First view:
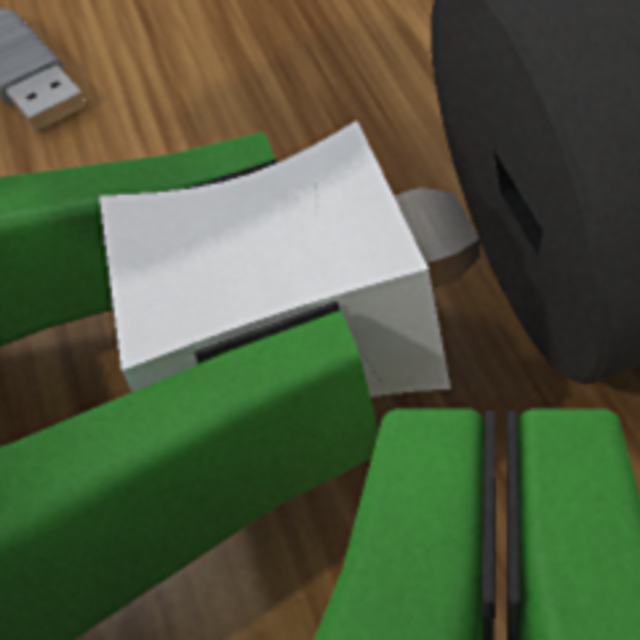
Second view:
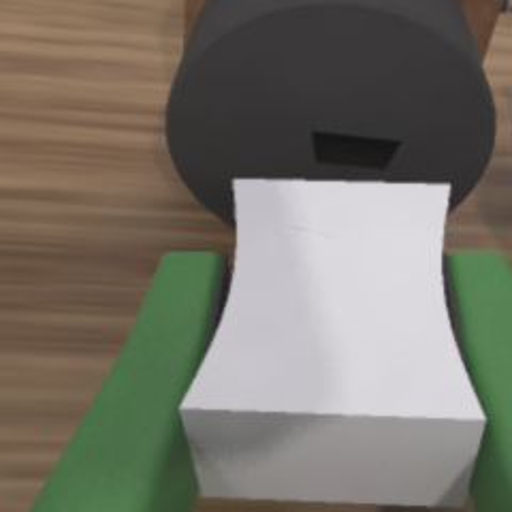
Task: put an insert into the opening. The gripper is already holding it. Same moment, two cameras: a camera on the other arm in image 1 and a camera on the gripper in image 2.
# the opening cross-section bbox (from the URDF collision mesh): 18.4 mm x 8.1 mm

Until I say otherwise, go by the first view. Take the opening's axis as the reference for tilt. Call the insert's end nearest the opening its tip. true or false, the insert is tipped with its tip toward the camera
true

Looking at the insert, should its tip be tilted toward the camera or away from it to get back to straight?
away

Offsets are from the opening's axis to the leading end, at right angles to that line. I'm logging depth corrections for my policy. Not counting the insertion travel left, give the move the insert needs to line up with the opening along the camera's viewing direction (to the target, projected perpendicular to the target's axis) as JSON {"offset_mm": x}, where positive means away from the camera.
{"offset_mm": -4}

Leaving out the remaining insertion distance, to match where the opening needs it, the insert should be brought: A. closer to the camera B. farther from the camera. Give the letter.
A
